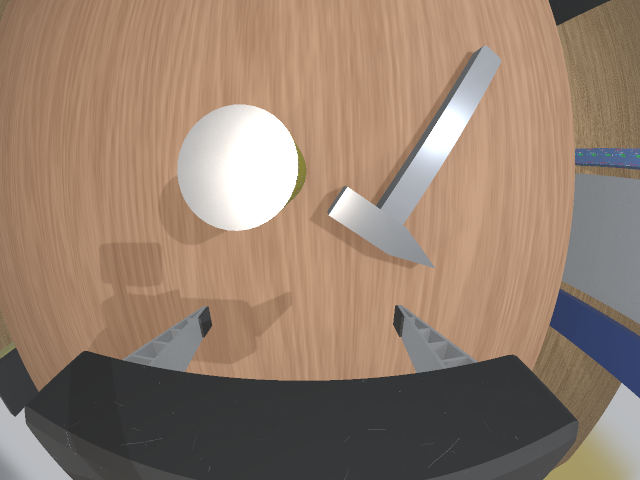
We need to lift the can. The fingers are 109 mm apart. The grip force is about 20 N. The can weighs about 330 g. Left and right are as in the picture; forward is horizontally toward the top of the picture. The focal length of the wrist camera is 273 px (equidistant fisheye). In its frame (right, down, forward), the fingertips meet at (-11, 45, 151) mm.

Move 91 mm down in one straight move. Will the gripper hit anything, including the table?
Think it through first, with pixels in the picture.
Path of the gripper's tip: (300, 318) to (305, 267)
Height above the table: 120 mm to 30 mm
Nothing is in the way.
Answer: No.
